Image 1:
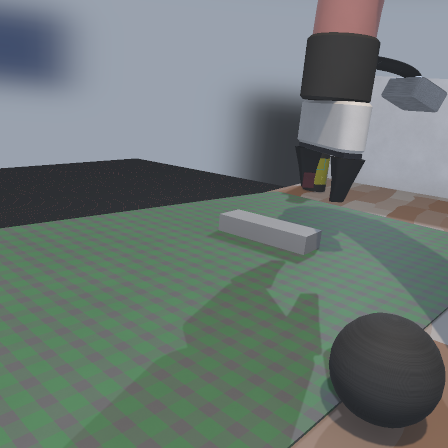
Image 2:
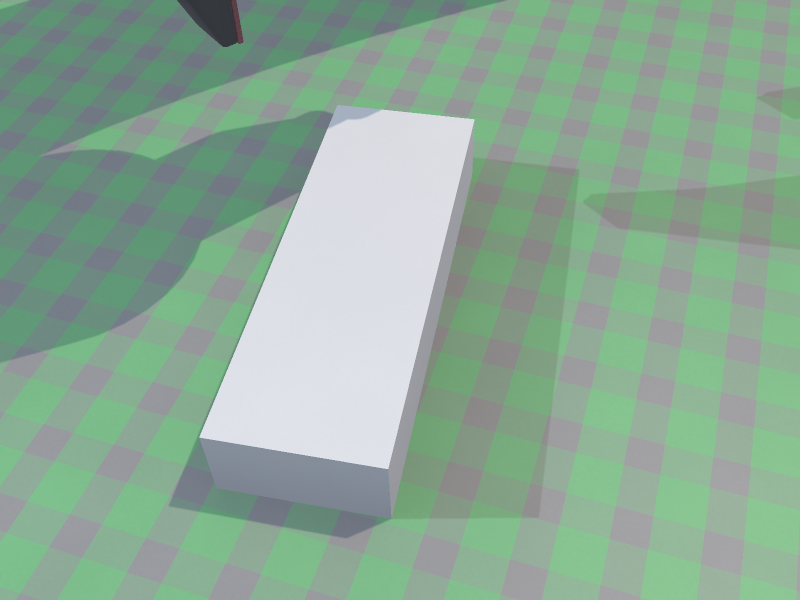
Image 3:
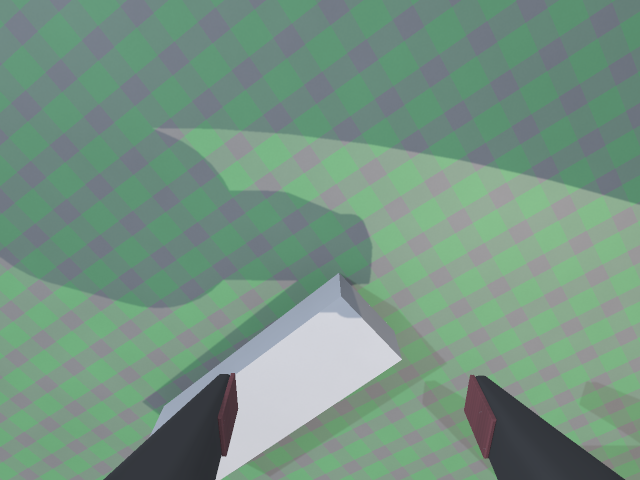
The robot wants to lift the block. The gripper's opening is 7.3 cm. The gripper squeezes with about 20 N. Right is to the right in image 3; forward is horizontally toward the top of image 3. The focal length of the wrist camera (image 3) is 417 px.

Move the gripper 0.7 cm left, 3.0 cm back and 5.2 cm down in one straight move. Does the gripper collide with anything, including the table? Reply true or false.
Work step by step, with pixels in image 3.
Path of the gripper's tip: [351, 391] to [326, 363]
Height above the table: 6.5 cm to 1.3 cm
After 5.2 cm, a finger hits the block at [243, 368].
Answer: true

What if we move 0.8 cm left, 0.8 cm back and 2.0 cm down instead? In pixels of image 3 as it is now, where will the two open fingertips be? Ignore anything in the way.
[226, 371] and [423, 372]

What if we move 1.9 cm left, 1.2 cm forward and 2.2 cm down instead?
[192, 319] and [396, 321]

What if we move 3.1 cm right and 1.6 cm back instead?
[334, 429] and [554, 431]

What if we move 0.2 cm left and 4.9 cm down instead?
[254, 309] and [425, 310]

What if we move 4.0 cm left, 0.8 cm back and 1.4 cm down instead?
[133, 380] and [338, 381]

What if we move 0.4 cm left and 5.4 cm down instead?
[250, 302] and [417, 303]

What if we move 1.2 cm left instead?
[197, 390] and [427, 392]
